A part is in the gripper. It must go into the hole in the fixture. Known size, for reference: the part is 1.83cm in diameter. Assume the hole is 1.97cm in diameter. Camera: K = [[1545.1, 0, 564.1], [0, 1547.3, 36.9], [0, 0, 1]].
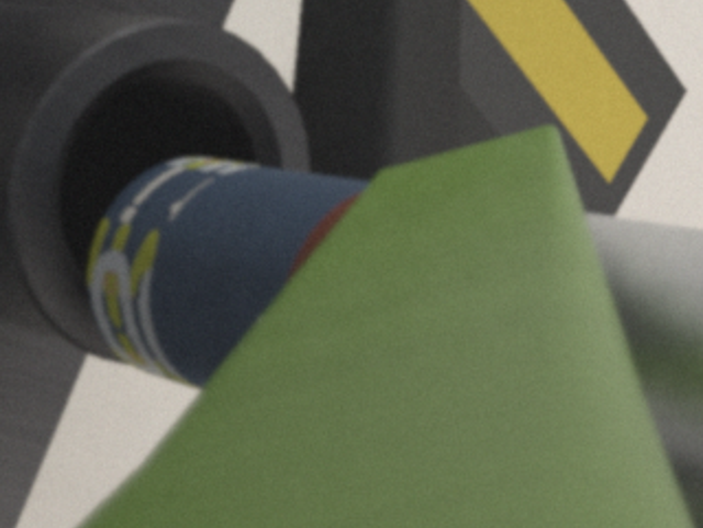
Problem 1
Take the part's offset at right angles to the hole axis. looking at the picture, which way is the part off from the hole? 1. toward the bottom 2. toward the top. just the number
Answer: 1
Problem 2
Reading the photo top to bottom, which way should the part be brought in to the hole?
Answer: Toward the top
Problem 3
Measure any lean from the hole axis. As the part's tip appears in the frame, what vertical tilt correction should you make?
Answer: Tip tilted up
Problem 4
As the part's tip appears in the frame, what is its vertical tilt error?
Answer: Tip tilted down
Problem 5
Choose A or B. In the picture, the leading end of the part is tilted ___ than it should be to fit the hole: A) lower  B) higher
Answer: A
